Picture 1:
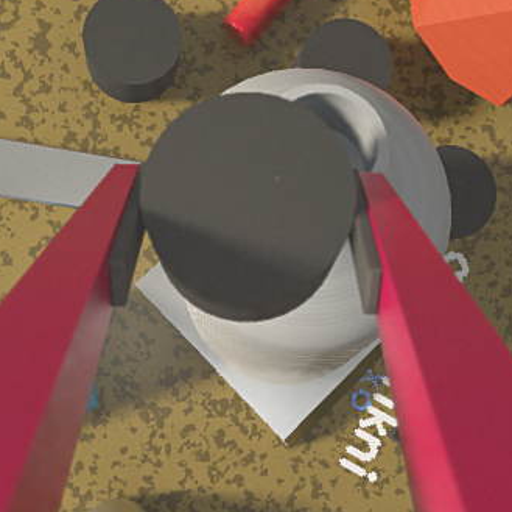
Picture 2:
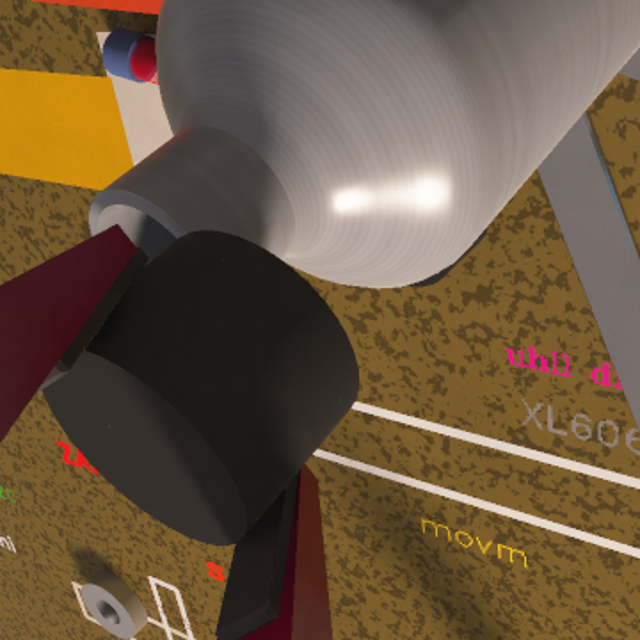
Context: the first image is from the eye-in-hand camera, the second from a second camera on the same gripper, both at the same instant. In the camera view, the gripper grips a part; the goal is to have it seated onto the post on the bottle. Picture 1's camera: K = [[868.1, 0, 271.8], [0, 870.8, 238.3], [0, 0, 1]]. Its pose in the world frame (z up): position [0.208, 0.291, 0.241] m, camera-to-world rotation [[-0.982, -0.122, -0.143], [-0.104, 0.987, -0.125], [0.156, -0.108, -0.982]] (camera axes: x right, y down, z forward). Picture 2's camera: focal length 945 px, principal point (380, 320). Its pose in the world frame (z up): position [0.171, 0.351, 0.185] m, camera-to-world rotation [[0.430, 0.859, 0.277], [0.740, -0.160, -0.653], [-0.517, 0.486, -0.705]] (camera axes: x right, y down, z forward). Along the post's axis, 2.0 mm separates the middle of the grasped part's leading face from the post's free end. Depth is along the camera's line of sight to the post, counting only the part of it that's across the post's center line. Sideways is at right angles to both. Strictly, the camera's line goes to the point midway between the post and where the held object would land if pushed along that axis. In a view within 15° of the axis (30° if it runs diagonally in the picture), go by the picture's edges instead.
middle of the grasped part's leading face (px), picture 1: (247, 231)
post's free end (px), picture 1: (323, 144)
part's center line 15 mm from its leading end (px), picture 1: (248, 201)
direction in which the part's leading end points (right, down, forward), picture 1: [-0.04, 0.23, 0.97]
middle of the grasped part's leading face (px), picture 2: (260, 328)
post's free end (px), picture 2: (151, 264)
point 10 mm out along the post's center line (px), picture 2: (89, 316)
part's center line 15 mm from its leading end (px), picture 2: (166, 423)
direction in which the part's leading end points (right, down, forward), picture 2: [0.53, -0.61, 0.58]
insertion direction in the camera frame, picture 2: [0.53, -0.61, 0.58]
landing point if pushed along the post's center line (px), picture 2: (272, 317)
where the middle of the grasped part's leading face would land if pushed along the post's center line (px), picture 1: (247, 234)
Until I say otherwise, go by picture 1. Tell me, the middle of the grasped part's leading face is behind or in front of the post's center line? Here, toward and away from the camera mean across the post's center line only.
in front
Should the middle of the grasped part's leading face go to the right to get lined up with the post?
yes
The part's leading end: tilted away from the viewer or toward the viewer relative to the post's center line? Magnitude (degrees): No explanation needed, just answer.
0.0°
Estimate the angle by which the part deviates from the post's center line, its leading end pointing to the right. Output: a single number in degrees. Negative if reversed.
0.0
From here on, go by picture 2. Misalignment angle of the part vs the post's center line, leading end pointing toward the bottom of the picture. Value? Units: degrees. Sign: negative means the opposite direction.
0.0
